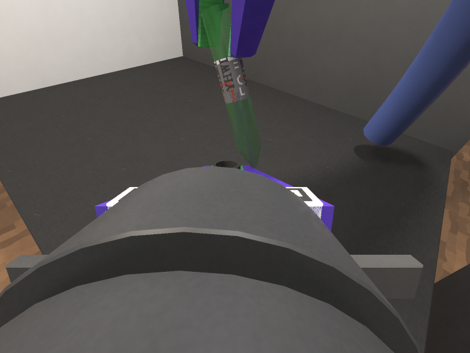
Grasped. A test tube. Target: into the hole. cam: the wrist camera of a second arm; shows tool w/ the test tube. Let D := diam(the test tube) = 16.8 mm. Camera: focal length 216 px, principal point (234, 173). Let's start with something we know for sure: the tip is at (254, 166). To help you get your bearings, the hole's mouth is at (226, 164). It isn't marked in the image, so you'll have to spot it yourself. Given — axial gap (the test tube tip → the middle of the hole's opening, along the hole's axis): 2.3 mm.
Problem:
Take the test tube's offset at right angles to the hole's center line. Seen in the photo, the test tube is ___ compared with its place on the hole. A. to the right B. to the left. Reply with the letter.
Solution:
A
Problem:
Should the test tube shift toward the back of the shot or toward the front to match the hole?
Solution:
Toward the back
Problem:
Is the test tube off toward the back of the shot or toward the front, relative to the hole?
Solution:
Toward the front
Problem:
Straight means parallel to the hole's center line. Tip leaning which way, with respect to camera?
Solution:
Away from the camera.
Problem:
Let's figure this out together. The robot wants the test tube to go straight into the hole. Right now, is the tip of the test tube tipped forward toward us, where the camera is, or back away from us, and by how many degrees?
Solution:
Back away from us, 4 degrees.
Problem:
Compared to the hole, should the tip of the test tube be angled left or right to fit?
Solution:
Left.
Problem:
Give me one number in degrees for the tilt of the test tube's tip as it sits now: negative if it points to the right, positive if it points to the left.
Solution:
-15°
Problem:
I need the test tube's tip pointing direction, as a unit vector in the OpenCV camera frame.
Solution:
[0.26, 0.87, 0.42]
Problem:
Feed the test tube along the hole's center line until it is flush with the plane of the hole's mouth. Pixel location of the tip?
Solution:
(254, 169)
